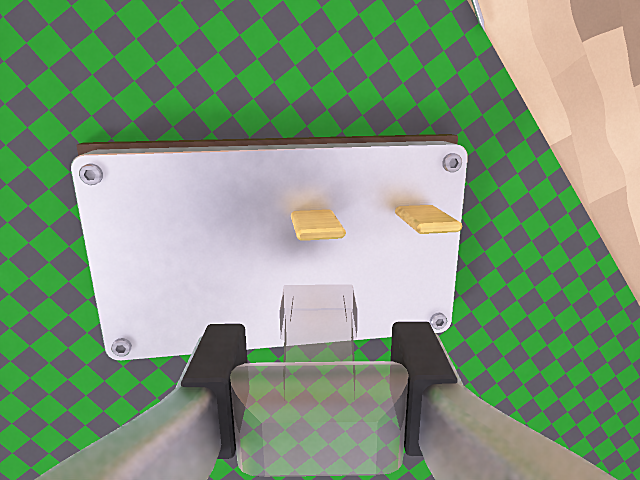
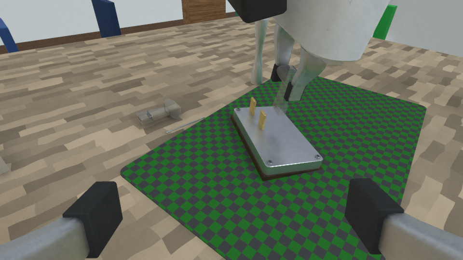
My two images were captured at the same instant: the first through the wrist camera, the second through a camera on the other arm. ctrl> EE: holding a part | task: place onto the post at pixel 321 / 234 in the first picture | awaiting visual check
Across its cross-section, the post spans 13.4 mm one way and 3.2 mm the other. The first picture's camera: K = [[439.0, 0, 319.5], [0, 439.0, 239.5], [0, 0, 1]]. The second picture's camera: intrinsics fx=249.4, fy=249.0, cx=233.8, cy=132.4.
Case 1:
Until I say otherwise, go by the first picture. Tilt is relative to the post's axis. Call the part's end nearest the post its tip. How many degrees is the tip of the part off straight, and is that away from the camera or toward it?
3°, away from the camera

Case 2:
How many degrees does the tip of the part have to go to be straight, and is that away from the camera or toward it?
3°, toward the camera

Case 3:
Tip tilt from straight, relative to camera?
3° away from the camera.

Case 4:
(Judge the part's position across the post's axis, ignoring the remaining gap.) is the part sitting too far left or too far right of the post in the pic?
too far left

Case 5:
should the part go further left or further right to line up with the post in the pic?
further right

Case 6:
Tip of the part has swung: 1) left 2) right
2

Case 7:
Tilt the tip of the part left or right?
Left

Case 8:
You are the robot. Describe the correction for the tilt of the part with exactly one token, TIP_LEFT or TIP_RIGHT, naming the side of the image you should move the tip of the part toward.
TIP_LEFT

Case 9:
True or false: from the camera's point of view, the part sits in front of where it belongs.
False
